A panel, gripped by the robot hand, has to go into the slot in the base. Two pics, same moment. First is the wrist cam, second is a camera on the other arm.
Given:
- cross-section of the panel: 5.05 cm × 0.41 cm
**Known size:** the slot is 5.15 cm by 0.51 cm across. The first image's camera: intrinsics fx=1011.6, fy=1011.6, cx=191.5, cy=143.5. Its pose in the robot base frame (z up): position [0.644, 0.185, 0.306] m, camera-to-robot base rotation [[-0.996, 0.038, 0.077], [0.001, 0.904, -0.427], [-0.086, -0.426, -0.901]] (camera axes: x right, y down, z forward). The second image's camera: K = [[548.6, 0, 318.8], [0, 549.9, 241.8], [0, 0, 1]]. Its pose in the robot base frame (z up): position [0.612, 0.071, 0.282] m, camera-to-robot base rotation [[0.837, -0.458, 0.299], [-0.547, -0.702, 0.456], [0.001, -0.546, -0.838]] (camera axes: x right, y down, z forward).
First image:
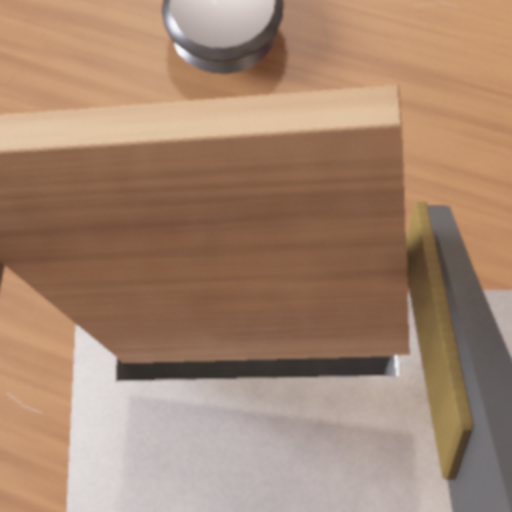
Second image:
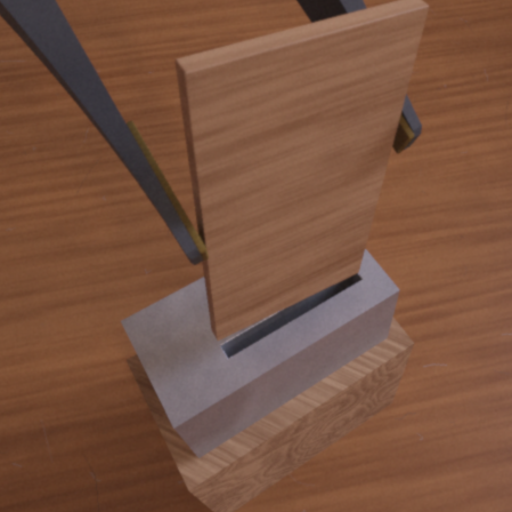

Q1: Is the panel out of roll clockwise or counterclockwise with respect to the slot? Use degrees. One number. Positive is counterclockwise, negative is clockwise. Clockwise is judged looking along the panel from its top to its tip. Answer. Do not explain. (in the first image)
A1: -1
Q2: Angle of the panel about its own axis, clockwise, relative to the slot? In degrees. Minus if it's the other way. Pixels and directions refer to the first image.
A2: +1
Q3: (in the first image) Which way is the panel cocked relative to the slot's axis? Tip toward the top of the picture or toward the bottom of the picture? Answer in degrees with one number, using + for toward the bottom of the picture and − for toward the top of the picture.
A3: -1
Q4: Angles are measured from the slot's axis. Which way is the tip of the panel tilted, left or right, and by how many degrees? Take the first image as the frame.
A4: Right, 7 degrees
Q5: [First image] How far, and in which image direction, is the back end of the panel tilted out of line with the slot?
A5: 7° to the left
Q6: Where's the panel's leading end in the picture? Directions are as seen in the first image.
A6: (262, 347)
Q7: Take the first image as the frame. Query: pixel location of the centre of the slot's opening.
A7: (254, 364)
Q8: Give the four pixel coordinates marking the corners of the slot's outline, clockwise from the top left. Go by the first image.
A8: (117, 353), (394, 347), (397, 375), (116, 380)
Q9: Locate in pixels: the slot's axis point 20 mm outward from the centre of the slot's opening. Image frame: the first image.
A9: (251, 336)
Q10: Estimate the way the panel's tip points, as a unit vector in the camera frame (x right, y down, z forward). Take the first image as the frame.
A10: [0.20, 0.41, 0.89]
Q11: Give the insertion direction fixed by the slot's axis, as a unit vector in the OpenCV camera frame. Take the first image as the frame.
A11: [0.09, 0.43, 0.90]
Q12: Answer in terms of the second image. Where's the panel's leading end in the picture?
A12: (288, 300)
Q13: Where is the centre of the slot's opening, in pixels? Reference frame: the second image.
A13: (294, 311)
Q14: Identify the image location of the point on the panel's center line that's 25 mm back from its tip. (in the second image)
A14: (293, 252)
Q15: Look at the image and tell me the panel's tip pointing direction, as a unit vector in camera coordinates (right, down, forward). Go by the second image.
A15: [-0.09, 0.60, 0.79]
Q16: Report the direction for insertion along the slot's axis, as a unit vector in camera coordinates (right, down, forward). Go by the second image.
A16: [0.00, 0.55, 0.84]
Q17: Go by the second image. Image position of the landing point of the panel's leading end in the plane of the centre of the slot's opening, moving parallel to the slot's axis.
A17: (290, 314)
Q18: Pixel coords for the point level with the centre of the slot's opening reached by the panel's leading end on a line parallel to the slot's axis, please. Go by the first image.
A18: (263, 361)
